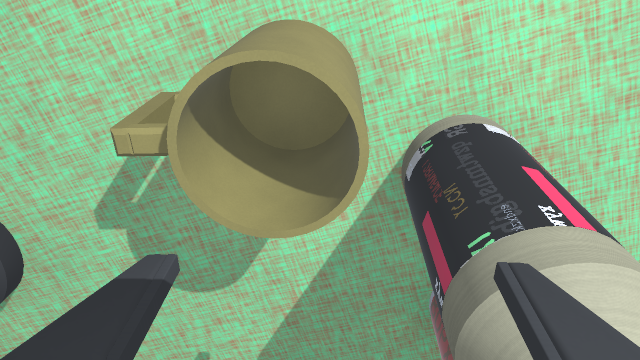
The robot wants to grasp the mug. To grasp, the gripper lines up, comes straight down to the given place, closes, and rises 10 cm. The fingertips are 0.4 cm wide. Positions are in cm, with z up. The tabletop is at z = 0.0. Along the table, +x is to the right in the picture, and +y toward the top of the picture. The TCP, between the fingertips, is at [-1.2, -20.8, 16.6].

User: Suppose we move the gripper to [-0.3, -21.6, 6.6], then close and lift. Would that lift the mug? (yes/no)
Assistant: yes

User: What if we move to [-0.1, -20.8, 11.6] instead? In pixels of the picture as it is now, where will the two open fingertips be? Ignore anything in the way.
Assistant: [272, 160] and [479, 163]

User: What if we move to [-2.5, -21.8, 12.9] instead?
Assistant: [183, 209] and [399, 213]

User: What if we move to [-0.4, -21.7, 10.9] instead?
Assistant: [266, 175] and [458, 178]

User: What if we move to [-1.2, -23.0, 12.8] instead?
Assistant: [231, 243] and [440, 247]

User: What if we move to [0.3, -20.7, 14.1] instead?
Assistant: [275, 197] and [527, 202]

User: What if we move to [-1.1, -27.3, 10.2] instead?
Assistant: [259, 296] and [416, 300]
